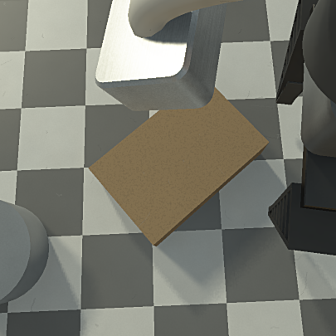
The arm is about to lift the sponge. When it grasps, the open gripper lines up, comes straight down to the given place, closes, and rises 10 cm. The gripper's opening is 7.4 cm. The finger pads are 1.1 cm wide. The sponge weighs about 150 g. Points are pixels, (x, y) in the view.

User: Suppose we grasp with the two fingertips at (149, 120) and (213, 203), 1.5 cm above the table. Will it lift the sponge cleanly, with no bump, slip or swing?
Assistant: Yes
